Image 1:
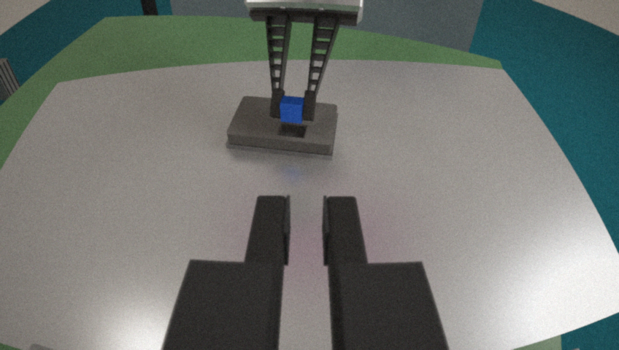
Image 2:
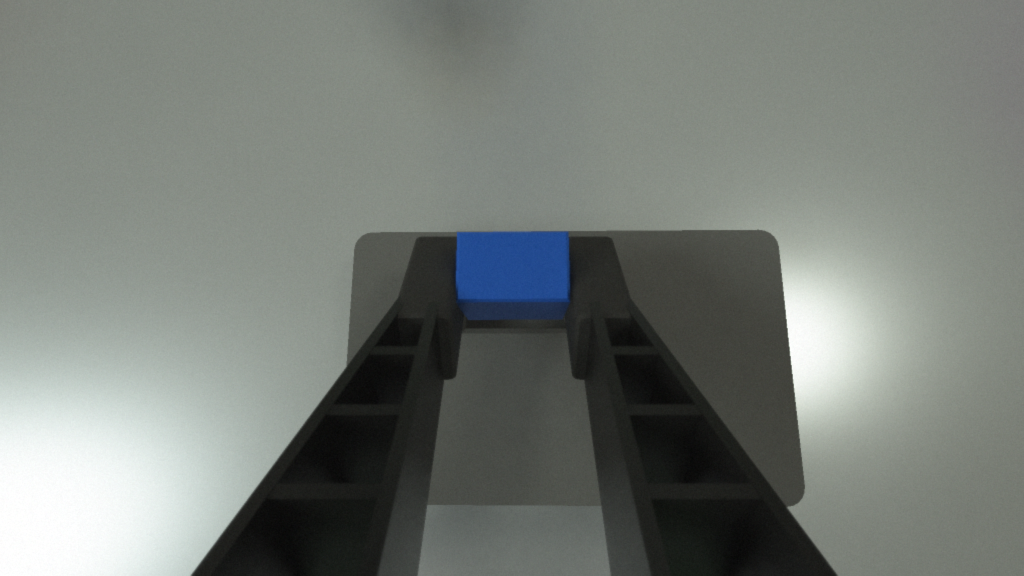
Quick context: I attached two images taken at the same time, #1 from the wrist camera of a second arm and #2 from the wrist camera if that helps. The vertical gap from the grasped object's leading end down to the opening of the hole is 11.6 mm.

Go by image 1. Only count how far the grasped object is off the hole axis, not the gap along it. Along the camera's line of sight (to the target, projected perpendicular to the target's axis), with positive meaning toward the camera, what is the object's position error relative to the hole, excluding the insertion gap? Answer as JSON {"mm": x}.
{"mm": -1.9}
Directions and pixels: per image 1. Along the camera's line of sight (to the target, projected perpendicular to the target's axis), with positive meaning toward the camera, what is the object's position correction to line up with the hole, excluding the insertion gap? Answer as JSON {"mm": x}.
{"mm": 1.9}
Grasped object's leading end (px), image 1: (292, 118)
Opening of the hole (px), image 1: (292, 129)
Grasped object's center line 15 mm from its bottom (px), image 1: (292, 105)
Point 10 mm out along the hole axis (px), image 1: (292, 121)
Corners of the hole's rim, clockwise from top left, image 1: (281, 123), (306, 125), (303, 137), (278, 134)
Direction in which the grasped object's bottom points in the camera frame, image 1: [-0.02, 0.66, 0.75]
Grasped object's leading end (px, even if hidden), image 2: (515, 290)
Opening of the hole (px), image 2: (516, 292)
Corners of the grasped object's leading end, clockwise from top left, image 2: (471, 264), (558, 263), (559, 317), (470, 317)
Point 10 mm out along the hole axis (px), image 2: (515, 282)
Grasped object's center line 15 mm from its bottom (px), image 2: (513, 273)
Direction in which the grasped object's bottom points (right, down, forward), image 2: [0.02, 0.21, 0.98]
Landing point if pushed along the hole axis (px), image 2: (516, 301)
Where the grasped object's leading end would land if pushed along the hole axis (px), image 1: (292, 128)
